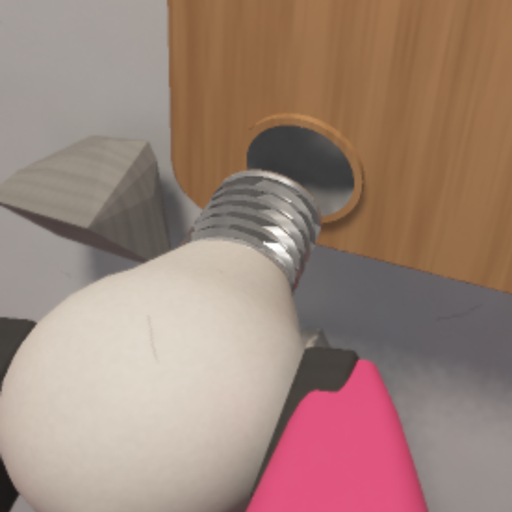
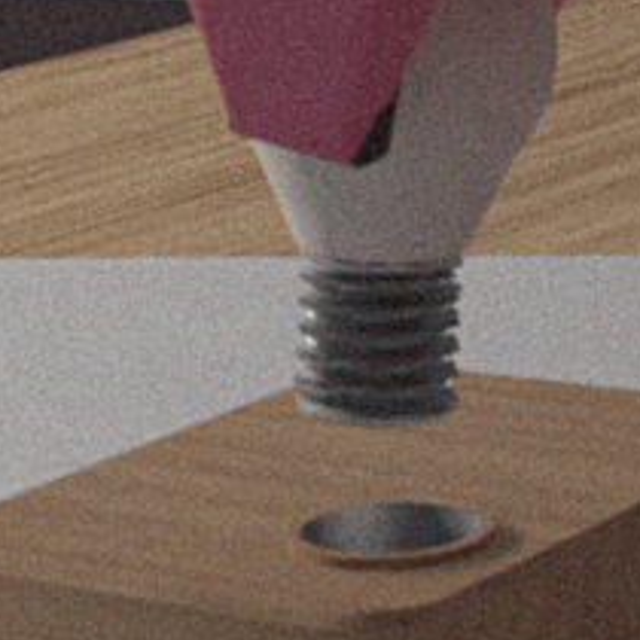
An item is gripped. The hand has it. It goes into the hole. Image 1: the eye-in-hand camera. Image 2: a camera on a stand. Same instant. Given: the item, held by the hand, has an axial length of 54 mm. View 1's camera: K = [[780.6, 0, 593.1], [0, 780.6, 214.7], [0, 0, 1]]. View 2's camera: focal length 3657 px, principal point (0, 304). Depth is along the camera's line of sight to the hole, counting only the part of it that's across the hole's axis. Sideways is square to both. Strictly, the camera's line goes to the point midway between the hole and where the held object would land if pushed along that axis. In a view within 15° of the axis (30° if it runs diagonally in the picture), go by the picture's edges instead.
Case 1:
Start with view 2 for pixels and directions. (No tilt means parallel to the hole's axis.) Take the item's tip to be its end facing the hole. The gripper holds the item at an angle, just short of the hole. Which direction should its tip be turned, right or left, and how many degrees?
Right, 5 degrees
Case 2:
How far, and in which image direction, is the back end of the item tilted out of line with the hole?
5° to the right
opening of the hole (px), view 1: (300, 172)
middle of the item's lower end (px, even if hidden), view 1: (270, 209)
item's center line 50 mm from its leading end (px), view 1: (117, 496)
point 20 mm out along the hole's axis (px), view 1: (252, 241)
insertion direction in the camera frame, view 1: [0.05, -0.56, 0.83]
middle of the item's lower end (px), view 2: (375, 409)
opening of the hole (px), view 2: (389, 527)
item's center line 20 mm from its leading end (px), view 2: (382, 215)
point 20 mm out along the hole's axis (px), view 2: (378, 337)
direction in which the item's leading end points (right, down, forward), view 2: [-0.01, 0.98, 0.22]
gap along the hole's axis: 12.5 mm
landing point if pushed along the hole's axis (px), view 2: (382, 527)
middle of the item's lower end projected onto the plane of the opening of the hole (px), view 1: (299, 169)
